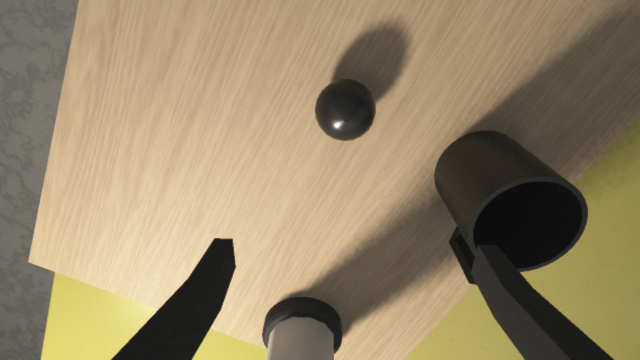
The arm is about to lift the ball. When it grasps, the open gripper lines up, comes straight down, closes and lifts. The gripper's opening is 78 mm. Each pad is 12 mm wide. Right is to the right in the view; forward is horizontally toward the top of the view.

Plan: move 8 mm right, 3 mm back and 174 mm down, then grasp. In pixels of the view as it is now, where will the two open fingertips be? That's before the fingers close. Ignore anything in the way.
(298, 112) and (401, 115)

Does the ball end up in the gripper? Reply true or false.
true
